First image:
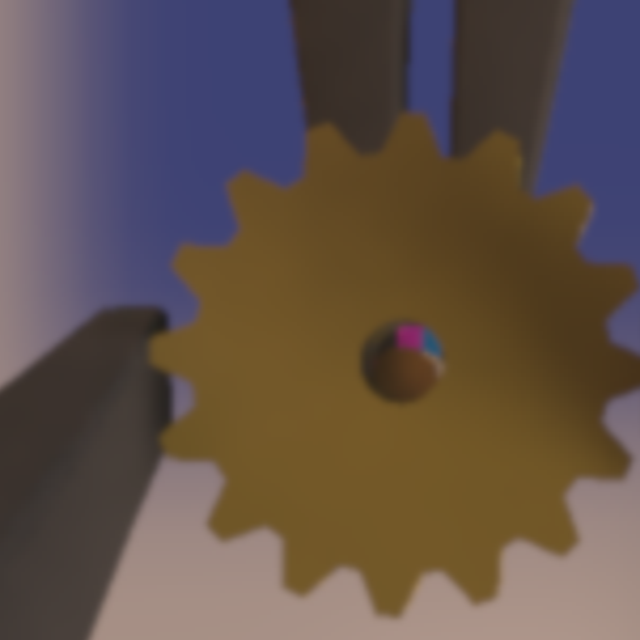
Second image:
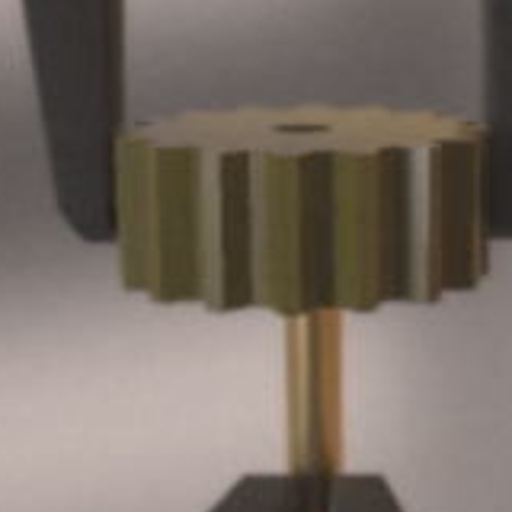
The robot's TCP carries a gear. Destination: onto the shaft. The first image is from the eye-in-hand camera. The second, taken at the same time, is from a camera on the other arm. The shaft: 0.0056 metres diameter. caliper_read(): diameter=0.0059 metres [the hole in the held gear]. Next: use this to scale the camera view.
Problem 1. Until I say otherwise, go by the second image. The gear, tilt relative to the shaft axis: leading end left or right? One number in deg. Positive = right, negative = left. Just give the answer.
0
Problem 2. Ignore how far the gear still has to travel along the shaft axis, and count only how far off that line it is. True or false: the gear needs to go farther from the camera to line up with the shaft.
True
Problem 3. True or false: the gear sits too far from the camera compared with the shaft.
False
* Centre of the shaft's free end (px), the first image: [403, 382]
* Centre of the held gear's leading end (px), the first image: [411, 365]
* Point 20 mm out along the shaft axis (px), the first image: [387, 380]
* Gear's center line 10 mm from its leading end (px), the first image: [404, 362]
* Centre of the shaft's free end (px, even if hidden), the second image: [312, 302]
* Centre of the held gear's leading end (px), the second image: [304, 274]
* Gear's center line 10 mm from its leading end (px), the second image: [302, 170]
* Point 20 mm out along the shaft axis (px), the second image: [310, 94]
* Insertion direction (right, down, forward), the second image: [0.00, 0.97, 0.23]
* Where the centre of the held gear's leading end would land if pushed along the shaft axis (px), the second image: [304, 305]
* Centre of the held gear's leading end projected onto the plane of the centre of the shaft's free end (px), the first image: [413, 365]
